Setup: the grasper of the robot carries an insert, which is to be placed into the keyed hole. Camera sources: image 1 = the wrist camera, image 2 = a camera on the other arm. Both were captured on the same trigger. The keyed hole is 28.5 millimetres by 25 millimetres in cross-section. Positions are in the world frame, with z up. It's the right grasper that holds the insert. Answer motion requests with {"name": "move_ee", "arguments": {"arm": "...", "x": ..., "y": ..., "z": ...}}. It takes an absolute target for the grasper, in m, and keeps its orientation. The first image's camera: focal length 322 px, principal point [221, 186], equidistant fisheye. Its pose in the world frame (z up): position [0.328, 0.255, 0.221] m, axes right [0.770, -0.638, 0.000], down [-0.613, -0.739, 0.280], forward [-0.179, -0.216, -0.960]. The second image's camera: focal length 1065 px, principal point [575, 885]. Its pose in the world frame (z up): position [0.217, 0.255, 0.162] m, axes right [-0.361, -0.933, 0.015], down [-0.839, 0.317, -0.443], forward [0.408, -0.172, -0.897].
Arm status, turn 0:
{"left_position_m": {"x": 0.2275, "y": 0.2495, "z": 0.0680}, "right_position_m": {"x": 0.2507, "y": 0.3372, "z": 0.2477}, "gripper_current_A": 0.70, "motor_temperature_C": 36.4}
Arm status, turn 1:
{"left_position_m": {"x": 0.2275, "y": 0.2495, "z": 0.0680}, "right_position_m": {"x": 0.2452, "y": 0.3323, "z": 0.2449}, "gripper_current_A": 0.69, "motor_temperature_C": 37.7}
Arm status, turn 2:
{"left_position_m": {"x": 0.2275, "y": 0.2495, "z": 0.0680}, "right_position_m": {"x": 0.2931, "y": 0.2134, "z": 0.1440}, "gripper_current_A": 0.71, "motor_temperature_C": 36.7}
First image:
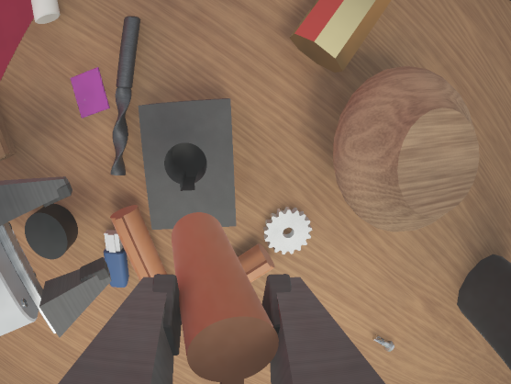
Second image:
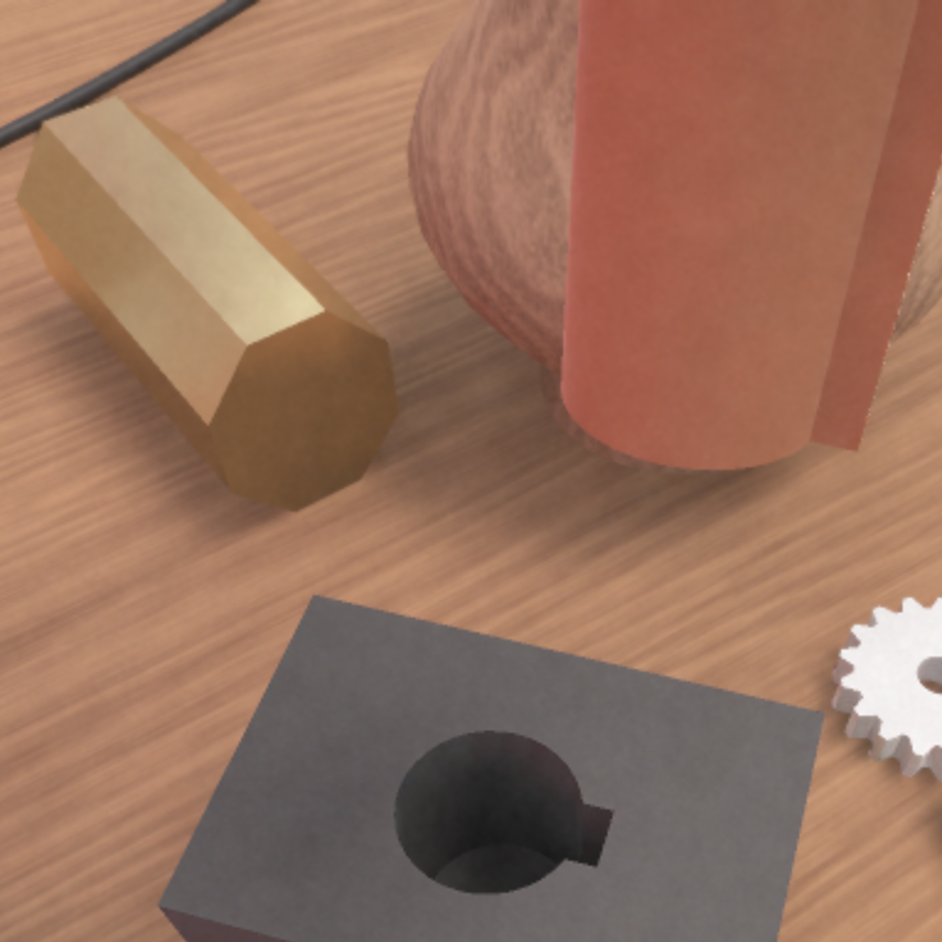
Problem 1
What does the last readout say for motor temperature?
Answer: 36.7 C
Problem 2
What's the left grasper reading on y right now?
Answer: 0.2495
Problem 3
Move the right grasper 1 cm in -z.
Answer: {"name": "move_ee", "arguments": {"arm": "right", "x": 0.2931, "y": 0.2134, "z": 0.1340}}
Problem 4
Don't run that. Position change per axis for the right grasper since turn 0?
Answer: {"x": 0.0424, "y": -0.1238, "z": -0.1037}
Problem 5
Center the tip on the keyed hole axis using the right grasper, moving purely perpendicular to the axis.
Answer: {"name": "move_ee", "arguments": {"arm": "right", "x": 0.2959, "y": 0.2340, "z": 0.1440}}
